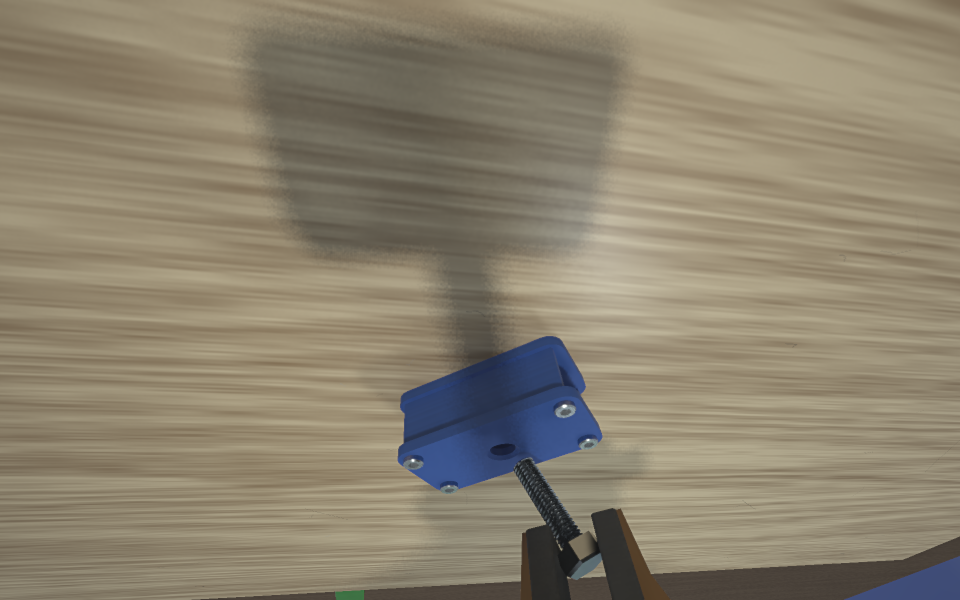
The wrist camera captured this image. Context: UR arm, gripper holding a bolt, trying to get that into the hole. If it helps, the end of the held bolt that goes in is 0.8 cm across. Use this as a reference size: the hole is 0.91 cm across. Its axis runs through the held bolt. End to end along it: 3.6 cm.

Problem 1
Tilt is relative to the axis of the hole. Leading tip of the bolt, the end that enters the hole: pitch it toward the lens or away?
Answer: Toward the lens

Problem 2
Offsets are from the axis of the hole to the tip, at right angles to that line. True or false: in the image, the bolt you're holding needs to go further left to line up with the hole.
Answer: True

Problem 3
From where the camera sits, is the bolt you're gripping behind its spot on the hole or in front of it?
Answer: Behind

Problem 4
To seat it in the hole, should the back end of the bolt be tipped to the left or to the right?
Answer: left

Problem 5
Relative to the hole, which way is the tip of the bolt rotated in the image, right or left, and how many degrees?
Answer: Left, 22 degrees
